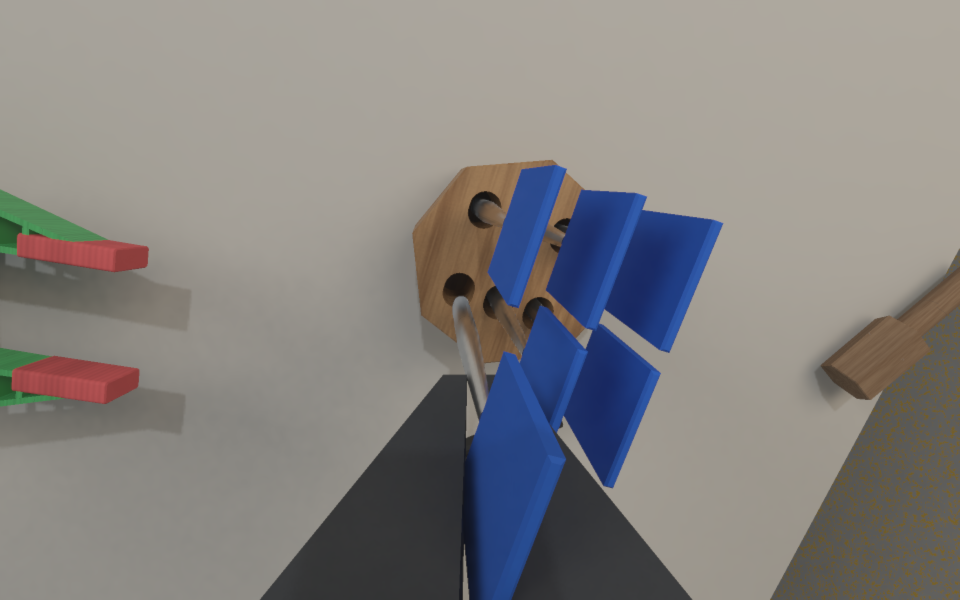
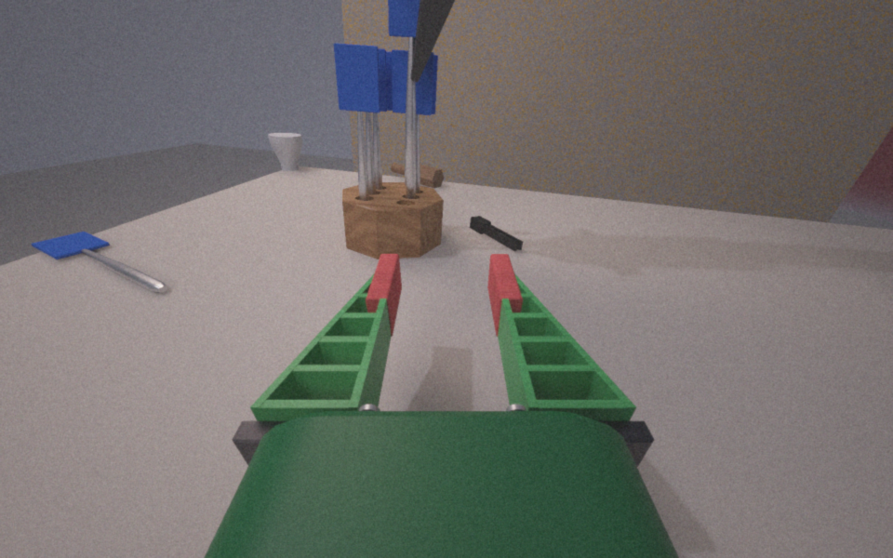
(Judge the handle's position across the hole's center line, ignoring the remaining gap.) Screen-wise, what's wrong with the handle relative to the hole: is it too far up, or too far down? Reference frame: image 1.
It's too far down on the screen.

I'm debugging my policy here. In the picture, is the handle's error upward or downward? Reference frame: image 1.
Downward

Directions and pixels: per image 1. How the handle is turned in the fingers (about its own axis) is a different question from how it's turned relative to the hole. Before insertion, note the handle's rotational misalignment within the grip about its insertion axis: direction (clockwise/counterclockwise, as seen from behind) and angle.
Clockwise, 18°

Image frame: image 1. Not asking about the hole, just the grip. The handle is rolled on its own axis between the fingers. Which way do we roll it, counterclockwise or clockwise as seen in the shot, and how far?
Counterclockwise, 18°
